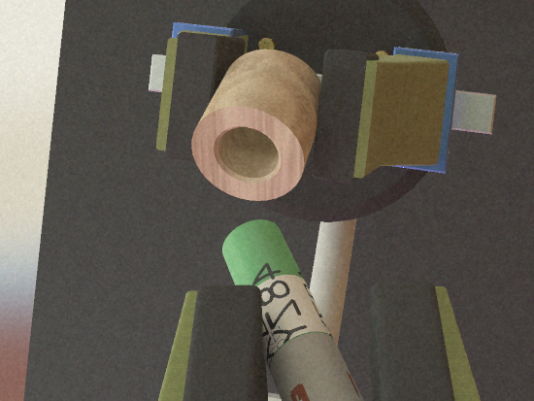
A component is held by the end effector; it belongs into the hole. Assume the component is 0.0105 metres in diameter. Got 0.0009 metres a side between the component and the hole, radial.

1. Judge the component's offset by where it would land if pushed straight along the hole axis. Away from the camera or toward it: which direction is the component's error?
Toward the camera.
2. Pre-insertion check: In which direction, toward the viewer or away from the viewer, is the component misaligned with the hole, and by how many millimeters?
Toward the viewer, 2.4 mm
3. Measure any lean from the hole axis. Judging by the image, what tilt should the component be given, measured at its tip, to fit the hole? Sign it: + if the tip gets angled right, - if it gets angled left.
32.2°
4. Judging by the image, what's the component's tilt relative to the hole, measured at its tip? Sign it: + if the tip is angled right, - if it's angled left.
-32.2°
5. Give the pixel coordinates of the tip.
(251, 241)
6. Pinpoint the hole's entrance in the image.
(247, 155)
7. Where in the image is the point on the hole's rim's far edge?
(238, 177)
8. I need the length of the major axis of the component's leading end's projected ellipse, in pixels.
59 px
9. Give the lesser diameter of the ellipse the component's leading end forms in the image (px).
39 px
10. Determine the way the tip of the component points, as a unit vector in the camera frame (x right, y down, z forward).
[-0.36, -0.52, 0.77]
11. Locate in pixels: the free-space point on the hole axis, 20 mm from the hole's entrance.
(217, 222)
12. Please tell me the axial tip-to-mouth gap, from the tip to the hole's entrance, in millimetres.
23.3 mm
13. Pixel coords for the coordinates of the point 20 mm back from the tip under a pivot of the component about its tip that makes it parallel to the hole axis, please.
(216, 331)
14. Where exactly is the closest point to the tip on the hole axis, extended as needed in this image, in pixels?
(211, 235)
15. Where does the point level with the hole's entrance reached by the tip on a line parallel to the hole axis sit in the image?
(282, 159)
